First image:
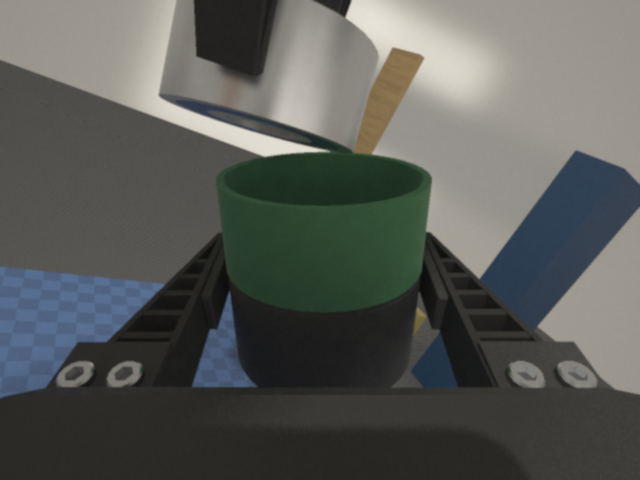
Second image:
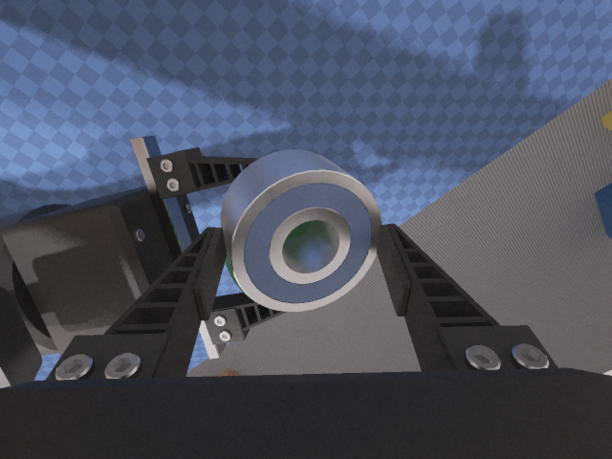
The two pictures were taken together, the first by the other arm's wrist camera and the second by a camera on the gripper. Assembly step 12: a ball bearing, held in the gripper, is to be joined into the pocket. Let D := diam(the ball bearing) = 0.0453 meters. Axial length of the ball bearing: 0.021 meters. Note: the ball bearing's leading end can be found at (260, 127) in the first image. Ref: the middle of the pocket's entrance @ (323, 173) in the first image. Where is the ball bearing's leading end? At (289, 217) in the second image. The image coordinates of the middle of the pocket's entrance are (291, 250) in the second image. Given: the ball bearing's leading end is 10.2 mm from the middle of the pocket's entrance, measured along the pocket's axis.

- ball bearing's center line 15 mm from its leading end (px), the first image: (276, 62)
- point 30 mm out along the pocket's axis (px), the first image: (323, 29)
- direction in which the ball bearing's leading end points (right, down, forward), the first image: [-0.26, 0.95, 0.16]
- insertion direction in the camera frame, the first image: [0.01, 0.91, 0.42]
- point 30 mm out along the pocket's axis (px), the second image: (289, 283)
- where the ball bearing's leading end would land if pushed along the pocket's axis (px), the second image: (290, 210)
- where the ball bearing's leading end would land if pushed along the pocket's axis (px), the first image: (263, 169)
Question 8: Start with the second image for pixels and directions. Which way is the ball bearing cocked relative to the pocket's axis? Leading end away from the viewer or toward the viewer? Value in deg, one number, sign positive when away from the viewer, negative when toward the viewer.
-10
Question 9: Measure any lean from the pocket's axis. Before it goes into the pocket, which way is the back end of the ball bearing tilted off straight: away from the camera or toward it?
The back end is tilted 10° away from the camera.
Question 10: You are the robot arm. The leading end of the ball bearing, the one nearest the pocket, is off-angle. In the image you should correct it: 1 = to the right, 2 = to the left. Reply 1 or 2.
1
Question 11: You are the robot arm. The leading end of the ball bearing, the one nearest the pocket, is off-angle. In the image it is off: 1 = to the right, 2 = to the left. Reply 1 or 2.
2
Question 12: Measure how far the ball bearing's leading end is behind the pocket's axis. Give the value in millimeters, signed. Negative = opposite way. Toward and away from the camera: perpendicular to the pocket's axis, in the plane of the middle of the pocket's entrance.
-15.1
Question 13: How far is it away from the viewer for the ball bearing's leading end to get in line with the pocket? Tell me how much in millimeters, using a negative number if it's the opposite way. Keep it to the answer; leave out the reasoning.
15.1
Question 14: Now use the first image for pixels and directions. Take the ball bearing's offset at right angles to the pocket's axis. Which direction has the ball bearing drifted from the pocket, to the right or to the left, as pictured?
It has drifted to the left.
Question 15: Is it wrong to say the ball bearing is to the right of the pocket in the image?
Yes
